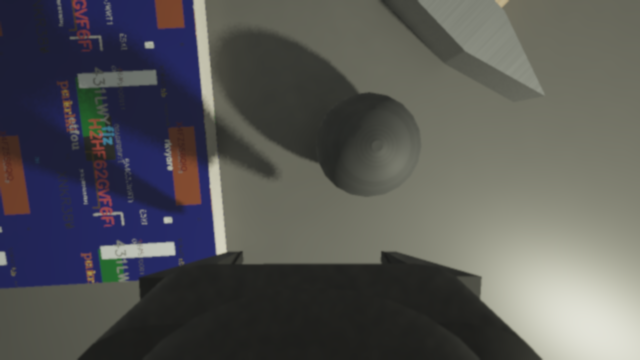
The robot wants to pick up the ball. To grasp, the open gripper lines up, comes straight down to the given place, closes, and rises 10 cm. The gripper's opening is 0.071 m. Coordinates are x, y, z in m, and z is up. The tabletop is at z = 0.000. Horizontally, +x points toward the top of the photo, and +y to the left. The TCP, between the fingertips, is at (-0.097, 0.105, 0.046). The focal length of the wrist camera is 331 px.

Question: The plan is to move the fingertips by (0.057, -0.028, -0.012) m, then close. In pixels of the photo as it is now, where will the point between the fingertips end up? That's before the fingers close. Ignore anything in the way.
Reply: (363, 144)

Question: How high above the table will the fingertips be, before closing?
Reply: 0.034 m

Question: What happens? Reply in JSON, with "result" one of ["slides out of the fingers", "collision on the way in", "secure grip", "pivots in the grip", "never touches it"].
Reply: {"result": "secure grip"}

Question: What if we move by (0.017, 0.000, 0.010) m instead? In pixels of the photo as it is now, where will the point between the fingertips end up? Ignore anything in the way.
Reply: (312, 229)

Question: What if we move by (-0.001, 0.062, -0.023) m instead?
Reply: (206, 245)

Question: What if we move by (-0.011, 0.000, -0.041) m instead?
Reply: (312, 251)

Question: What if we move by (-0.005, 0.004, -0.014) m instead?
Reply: (304, 256)
